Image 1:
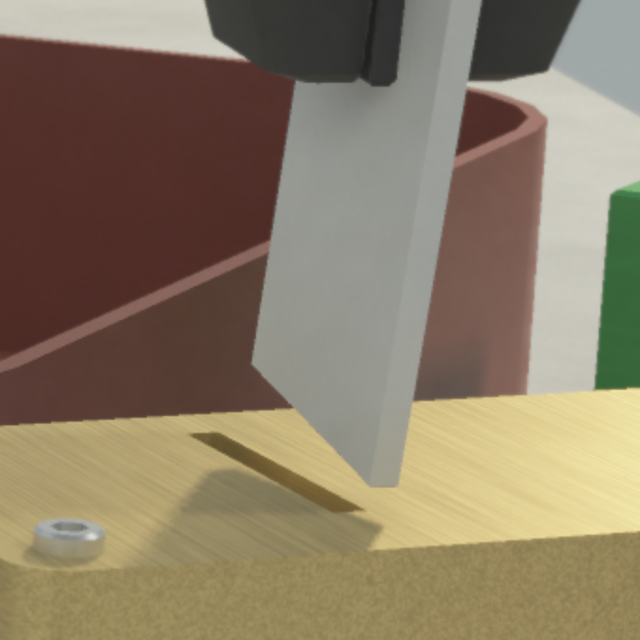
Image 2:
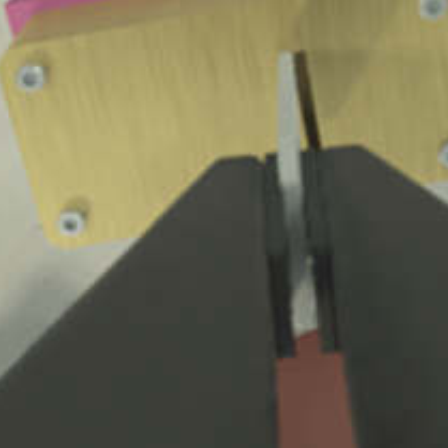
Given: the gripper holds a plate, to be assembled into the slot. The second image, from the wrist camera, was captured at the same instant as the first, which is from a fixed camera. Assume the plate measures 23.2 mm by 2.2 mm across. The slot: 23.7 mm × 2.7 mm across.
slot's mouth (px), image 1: [273, 470]
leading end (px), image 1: [322, 425]
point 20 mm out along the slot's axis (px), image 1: [290, 199]
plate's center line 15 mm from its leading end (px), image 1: [354, 230]
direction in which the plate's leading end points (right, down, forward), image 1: [-0.10, 0.92, 0.38]
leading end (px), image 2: [291, 120]
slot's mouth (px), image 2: [308, 114]
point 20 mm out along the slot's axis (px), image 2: [319, 177]
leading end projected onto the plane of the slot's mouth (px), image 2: [290, 110]
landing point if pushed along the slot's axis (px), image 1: [319, 473]
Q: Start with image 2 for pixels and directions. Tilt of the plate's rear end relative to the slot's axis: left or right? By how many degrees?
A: left, 1°
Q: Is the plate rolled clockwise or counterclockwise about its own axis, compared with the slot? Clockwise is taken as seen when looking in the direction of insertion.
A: clockwise
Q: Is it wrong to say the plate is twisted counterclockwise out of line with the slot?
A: Yes
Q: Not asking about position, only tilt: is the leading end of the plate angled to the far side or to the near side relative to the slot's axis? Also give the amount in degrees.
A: far side, 9°
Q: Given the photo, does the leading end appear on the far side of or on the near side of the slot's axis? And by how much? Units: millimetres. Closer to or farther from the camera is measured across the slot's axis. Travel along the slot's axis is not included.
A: near side, 1.3 mm
